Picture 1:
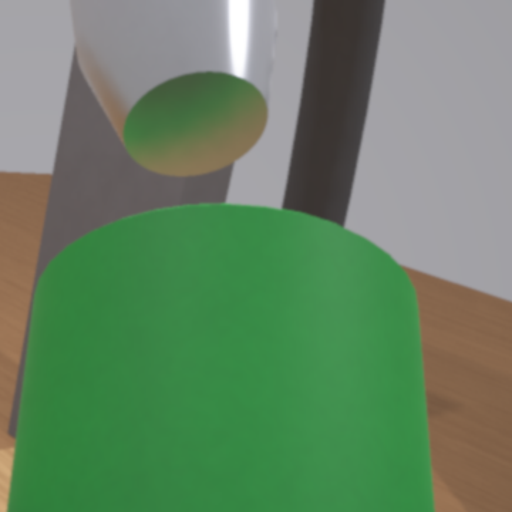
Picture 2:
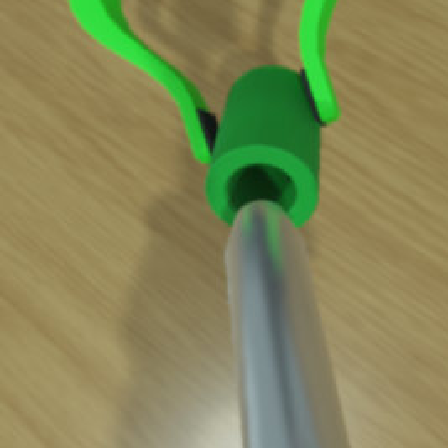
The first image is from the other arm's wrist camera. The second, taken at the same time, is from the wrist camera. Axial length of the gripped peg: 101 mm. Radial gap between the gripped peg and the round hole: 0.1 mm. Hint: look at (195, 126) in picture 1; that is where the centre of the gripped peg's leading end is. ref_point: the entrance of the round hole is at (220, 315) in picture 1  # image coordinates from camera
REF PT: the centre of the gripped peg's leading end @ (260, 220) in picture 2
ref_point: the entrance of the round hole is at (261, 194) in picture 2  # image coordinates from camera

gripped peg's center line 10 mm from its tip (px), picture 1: (178, 47)
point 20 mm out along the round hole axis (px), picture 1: (225, 128)
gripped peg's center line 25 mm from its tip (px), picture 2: (272, 296)
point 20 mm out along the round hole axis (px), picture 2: (254, 245)
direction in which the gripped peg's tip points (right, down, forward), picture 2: [-0.14, -0.71, 0.69]
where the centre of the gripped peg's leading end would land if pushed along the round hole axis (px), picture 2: (266, 180)
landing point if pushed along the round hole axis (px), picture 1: (188, 285)
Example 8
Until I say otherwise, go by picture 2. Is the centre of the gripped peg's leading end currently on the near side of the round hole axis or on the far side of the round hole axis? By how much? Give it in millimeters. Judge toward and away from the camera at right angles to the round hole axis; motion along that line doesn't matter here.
5.0 mm to the near side
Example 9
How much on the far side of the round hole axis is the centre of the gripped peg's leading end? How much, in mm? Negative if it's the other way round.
-5.0
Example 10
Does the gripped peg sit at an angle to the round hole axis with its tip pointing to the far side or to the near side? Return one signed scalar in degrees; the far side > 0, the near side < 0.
2
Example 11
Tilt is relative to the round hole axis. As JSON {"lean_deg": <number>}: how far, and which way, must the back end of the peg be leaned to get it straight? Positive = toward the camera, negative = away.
{"lean_deg": -2}
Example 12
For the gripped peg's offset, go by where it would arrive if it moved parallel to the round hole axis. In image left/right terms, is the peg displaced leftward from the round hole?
No
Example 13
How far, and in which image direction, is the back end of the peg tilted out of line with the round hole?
11° to the right
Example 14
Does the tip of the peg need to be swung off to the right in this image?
Yes.
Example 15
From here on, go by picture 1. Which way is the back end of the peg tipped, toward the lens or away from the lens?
Away from the lens
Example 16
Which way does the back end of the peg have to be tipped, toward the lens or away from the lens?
Toward the lens
